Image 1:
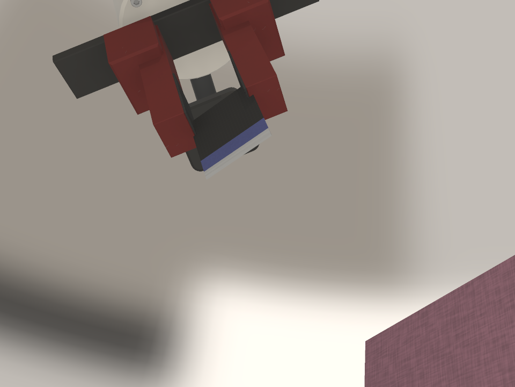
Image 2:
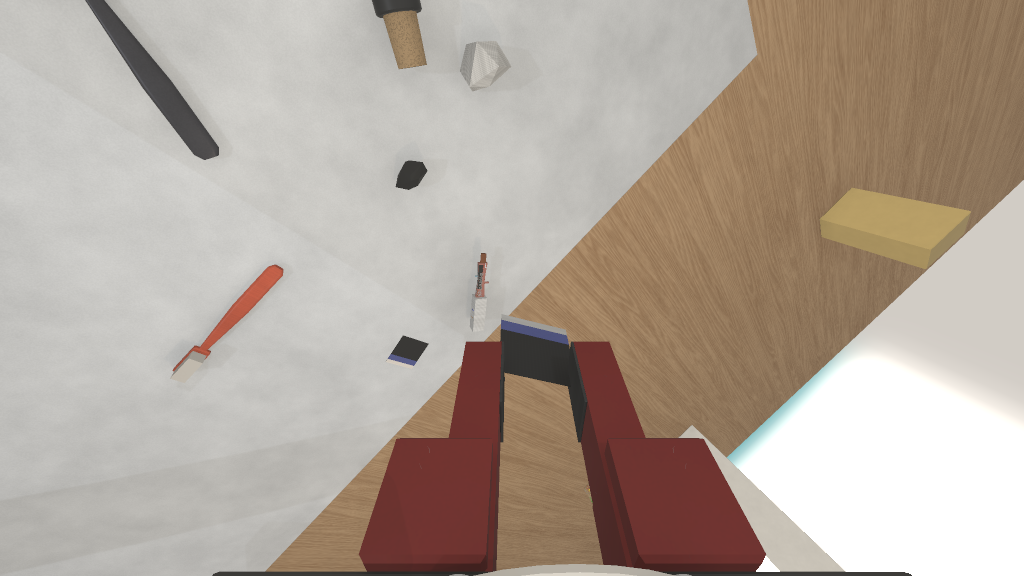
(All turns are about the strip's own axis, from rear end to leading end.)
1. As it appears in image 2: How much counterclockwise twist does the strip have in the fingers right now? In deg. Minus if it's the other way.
-17
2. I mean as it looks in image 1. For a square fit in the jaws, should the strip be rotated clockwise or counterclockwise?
clockwise
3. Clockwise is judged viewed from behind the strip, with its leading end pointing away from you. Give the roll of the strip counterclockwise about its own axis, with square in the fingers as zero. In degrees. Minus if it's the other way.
-17
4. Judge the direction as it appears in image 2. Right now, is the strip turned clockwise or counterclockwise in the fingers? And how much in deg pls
clockwise, 17°
